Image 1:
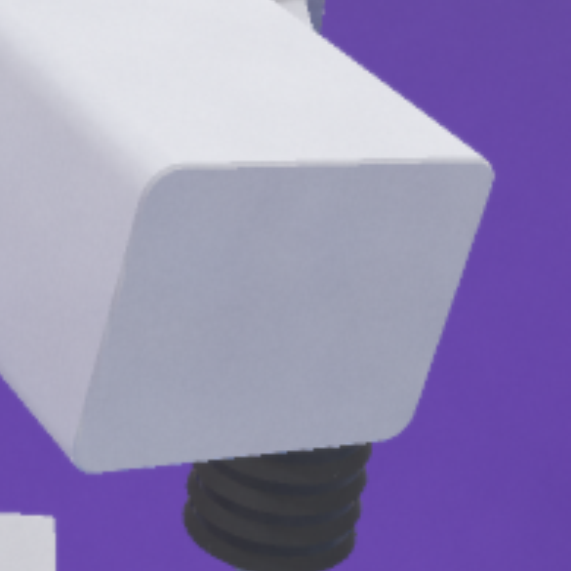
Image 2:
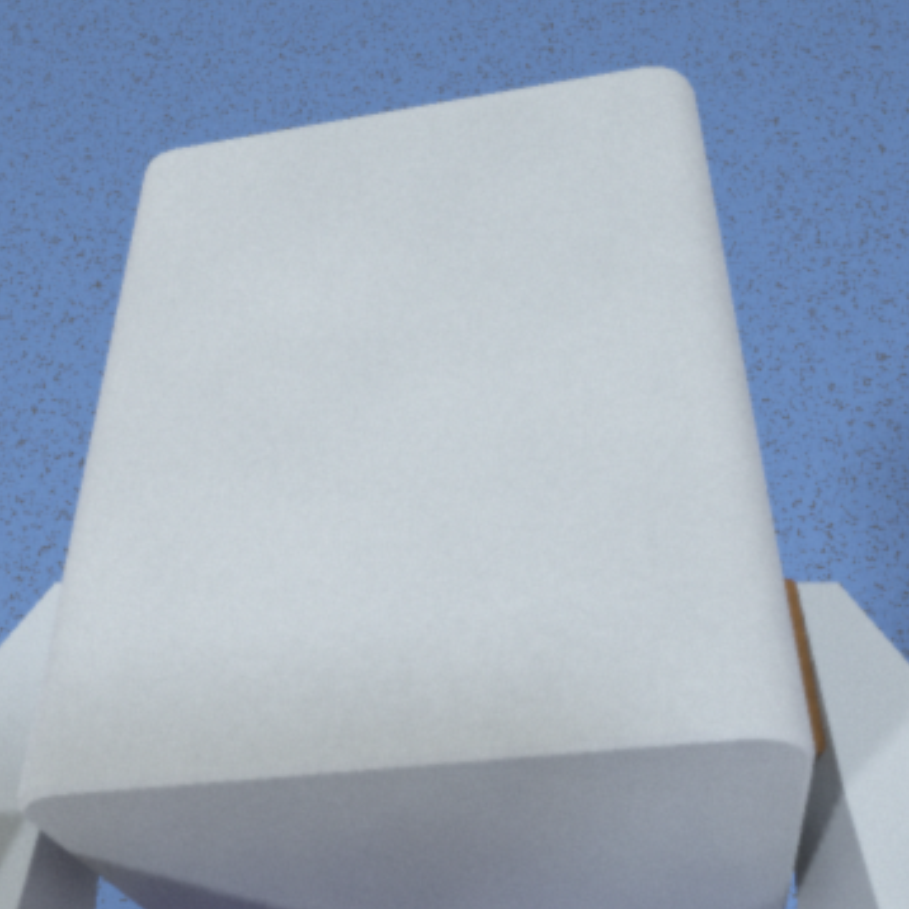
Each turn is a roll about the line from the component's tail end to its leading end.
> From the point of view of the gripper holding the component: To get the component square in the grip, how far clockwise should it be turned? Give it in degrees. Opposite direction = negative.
11
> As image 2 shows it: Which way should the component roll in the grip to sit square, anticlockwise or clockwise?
Clockwise
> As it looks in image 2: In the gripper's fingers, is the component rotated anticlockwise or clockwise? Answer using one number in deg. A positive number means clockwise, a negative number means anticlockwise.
-11
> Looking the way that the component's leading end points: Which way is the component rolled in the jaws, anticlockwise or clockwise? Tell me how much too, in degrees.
Anticlockwise, 11°
